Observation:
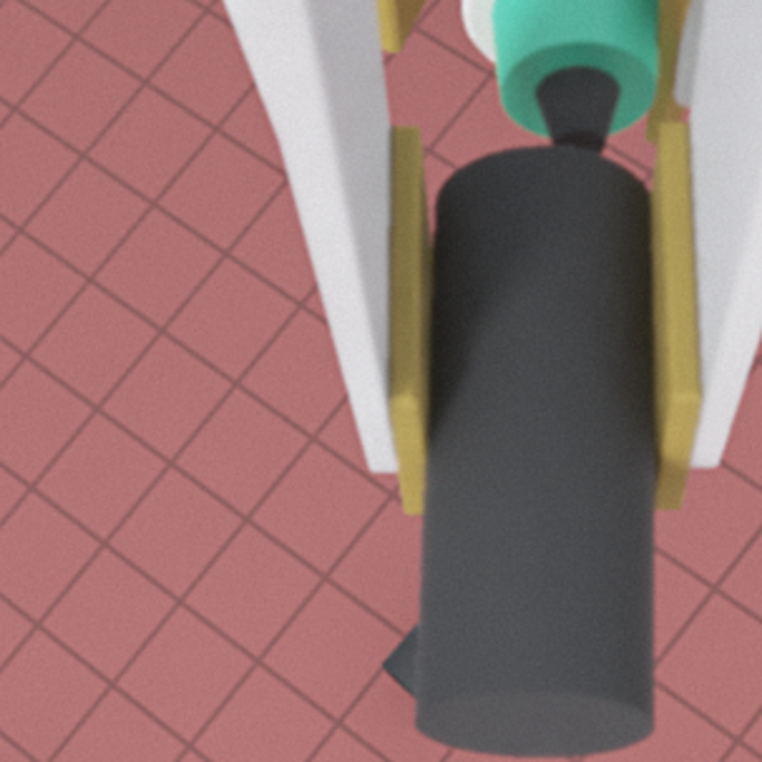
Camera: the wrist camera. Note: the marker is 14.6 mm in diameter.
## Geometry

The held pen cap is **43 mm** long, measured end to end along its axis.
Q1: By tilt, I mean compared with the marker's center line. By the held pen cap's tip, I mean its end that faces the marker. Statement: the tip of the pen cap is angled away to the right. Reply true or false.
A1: true
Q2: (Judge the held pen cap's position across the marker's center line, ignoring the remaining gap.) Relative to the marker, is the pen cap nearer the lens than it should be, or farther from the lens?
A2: Nearer
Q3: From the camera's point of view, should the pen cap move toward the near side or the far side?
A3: Toward the far side.
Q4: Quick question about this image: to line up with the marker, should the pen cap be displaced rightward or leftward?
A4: It should be displaced rightward.
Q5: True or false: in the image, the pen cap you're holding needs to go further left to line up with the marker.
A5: False
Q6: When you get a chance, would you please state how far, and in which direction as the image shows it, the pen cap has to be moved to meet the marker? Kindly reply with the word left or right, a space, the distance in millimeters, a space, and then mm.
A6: right 3.0 mm
